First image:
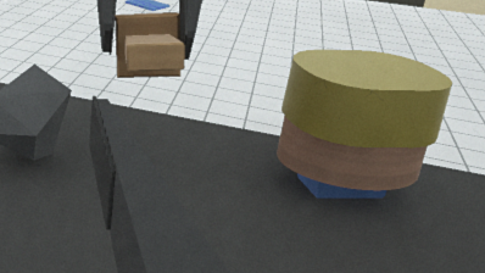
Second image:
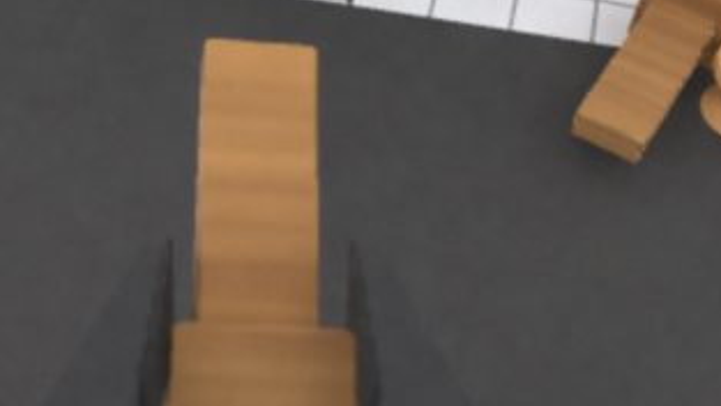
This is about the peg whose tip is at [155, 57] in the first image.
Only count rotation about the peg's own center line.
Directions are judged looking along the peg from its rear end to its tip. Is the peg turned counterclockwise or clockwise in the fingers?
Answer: Clockwise
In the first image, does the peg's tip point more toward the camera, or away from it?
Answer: Toward
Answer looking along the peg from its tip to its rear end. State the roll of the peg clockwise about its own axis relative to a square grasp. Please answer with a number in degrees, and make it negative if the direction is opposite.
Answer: -7
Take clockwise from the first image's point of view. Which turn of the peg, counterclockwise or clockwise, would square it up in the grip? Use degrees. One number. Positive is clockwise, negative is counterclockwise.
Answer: 7
